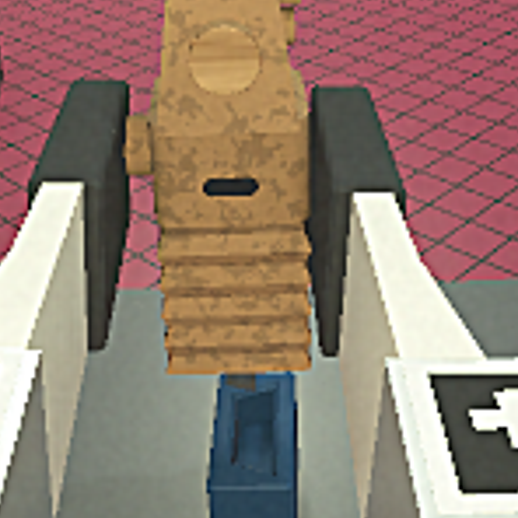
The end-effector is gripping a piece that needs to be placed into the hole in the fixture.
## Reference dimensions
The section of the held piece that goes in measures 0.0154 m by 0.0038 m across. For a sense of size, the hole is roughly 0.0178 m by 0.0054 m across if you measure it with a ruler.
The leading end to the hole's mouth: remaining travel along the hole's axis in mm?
10 mm
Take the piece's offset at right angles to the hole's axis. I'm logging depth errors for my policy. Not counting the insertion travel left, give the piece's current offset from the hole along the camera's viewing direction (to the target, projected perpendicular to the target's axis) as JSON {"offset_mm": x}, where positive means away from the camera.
{"offset_mm": 2}
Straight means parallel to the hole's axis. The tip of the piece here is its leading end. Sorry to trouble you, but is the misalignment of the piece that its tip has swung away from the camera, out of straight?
No
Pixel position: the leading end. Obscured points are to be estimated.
(240, 359)
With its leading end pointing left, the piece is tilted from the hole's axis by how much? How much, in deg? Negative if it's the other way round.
+1
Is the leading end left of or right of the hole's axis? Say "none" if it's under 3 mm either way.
none
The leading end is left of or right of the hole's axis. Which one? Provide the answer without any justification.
Left
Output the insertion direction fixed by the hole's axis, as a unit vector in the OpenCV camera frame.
[0.07, 0.91, 0.41]
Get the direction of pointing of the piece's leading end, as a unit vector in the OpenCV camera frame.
[0.05, 0.93, 0.36]
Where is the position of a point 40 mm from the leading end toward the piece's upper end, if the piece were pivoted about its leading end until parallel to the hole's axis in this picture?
(219, 83)
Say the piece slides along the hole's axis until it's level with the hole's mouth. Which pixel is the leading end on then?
(244, 418)
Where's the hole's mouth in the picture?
(253, 425)
